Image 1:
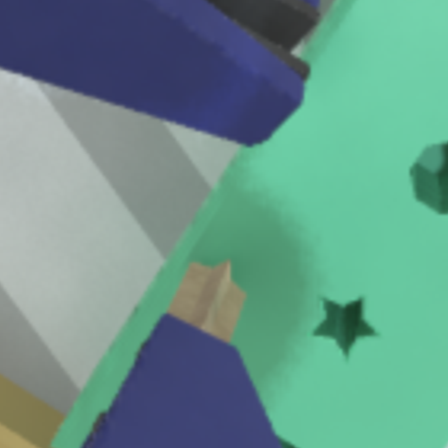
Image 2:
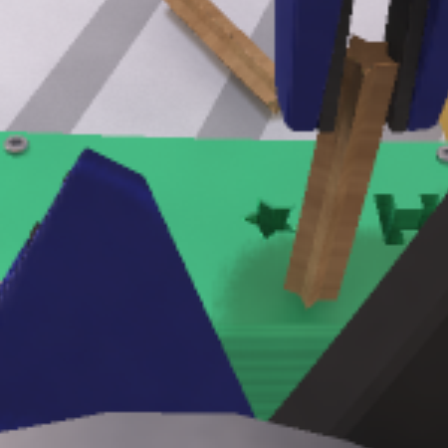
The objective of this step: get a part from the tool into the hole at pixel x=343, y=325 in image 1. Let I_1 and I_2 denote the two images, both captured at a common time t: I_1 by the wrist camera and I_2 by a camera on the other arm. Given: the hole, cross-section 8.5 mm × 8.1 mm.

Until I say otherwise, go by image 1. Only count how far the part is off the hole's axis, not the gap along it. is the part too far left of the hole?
yes

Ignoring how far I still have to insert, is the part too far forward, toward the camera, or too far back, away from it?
It's too far forward.

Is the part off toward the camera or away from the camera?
toward the camera

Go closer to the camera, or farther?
Farther.
